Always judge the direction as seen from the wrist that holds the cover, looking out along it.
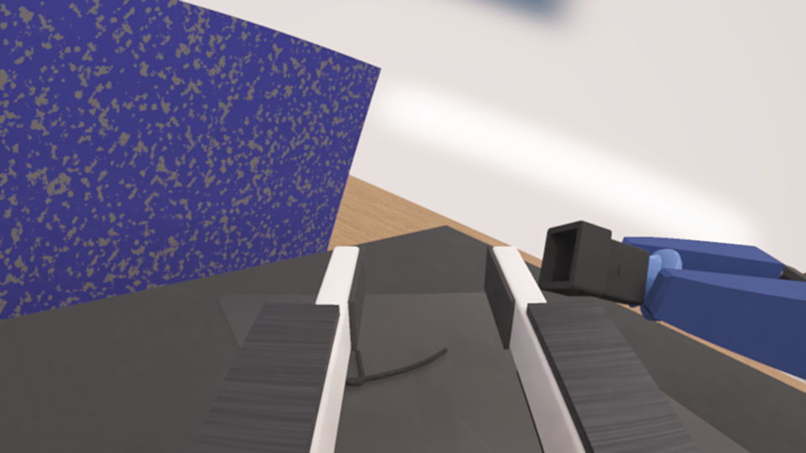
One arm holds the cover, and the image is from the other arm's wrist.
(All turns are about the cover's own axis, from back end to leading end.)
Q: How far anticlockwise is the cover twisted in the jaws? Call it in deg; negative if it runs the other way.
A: -29
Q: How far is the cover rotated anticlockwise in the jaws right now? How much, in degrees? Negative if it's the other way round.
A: -29
